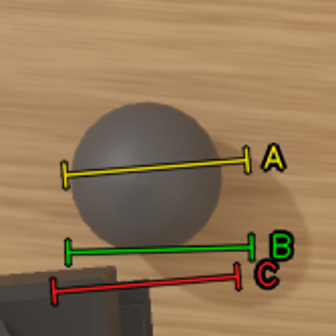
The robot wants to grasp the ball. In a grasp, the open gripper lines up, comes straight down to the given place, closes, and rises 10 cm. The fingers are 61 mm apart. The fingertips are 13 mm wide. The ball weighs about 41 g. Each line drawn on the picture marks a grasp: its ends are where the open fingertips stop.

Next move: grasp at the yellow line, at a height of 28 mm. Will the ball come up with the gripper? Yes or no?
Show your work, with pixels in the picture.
Open fingertips: [65, 175] and [247, 160]
Way in: clear.
The fingers overlap it by 23 mm from their tips.
Width at the pads: 49 mm
Once gripped, the pads press on it about 10° from head-on.
Weight: about 41 g
Center of mass: [146, 177], 3 mm horizontally from the middle of where it's gripped
The pads can hold that.
Answer: Yes
